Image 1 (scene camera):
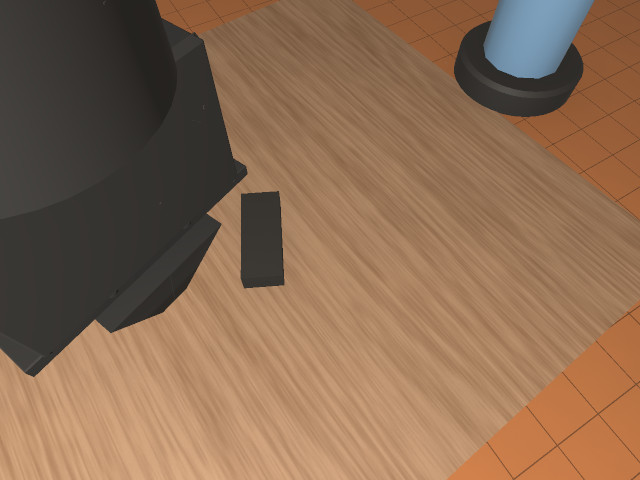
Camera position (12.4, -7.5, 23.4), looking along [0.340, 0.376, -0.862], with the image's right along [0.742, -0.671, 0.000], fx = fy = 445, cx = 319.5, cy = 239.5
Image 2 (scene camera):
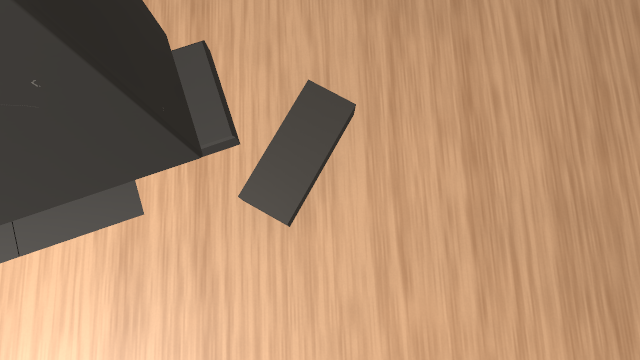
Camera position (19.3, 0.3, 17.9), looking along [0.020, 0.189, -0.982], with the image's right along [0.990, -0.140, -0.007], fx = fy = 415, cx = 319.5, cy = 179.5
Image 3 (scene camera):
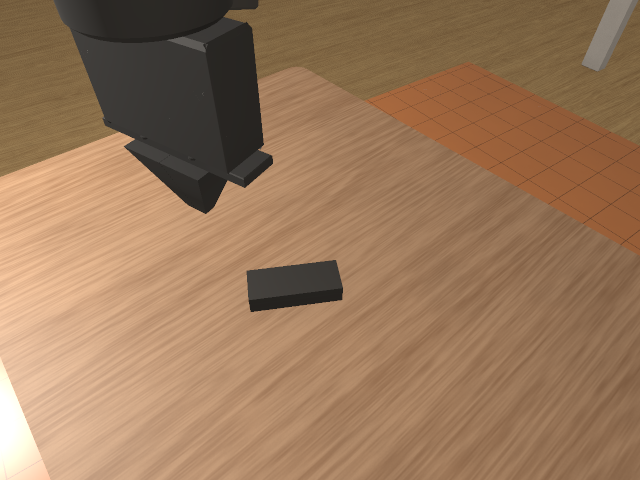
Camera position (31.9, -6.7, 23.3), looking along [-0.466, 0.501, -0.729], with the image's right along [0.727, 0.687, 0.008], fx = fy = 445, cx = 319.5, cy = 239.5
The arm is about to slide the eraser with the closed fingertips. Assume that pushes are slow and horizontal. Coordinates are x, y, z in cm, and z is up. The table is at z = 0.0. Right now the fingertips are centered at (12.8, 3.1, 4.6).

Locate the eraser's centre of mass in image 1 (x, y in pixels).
(262, 237)
